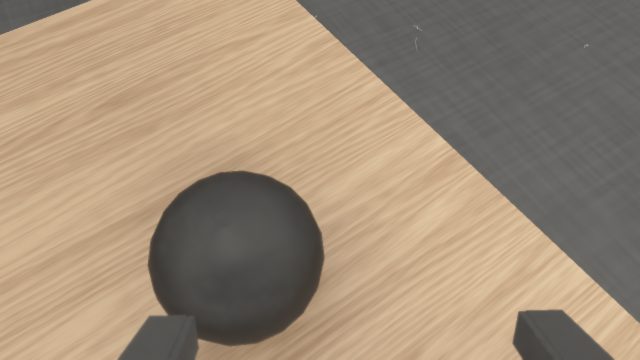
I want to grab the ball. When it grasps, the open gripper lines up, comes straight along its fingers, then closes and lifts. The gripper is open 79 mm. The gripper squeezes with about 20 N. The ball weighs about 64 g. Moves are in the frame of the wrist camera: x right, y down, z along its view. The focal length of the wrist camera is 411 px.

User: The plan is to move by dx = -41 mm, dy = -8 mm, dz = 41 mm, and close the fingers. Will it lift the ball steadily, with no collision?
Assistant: Yes

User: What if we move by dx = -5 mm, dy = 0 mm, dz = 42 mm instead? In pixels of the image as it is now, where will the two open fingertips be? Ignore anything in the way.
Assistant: [220, 287] and [445, 284]

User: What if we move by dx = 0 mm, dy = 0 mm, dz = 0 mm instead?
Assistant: [197, 332] and [514, 327]
